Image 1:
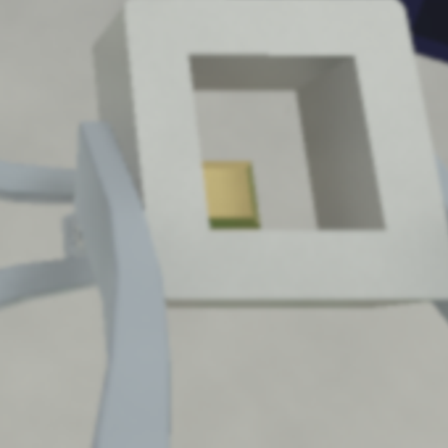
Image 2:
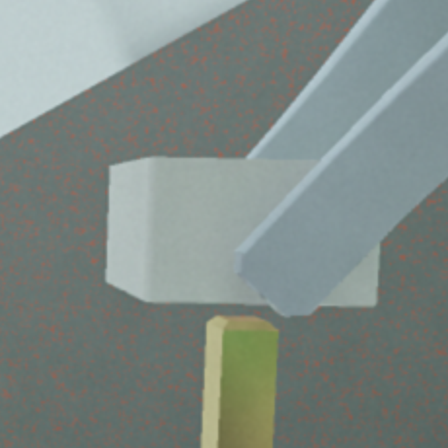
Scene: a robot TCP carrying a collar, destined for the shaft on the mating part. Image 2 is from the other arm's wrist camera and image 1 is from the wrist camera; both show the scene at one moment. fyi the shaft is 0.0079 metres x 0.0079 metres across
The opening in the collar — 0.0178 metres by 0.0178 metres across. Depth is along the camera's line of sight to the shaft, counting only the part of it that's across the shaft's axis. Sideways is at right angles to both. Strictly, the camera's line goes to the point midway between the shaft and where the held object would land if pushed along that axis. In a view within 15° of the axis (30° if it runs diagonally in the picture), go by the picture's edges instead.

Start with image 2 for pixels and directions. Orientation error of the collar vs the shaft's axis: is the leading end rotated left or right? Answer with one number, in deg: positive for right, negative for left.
0
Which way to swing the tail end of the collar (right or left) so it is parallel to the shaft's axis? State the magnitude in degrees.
0°
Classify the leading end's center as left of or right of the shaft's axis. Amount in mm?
Left, 2.3 mm
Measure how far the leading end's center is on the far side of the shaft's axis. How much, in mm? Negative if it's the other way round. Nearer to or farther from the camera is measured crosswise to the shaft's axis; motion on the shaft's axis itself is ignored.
-0.8
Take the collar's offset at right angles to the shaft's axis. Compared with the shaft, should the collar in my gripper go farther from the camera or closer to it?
It should go farther from the camera.
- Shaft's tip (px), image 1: (226, 193)
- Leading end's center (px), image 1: (231, 167)
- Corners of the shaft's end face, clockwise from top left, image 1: (199, 168), (246, 168), (253, 217), (205, 217)
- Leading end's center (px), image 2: (226, 293)
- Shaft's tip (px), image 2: (242, 318)
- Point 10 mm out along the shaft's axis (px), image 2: (245, 250)
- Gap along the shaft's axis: 3.7 mm
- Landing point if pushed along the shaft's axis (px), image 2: (225, 318)
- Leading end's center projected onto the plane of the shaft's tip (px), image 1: (223, 171)
